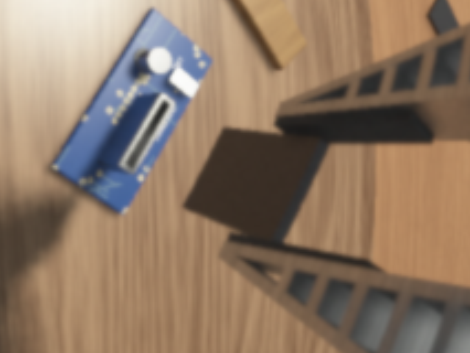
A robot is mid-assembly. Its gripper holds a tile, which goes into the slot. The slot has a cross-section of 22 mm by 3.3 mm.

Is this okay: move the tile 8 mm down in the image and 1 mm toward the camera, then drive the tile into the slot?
No. That move goes the wrong way. Swing the tile's tail end 4° up in the image and 5° away from the camera, pivoting on its tip. Twist it 5° clockwise, as seen from its tail end. Shift the tile 8 mm up in the image and 1 mm toward the camera. Then push it straight in.
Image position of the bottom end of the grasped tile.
(207, 169)
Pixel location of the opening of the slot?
(148, 133)
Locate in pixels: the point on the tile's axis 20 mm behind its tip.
(254, 181)
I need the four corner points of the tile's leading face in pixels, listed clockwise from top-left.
(222, 126), (231, 132), (190, 212), (181, 206)
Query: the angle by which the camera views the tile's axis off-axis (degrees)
31
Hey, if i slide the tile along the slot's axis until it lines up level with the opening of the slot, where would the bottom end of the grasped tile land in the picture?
(150, 162)
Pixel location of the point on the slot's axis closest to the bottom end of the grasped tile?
(204, 134)
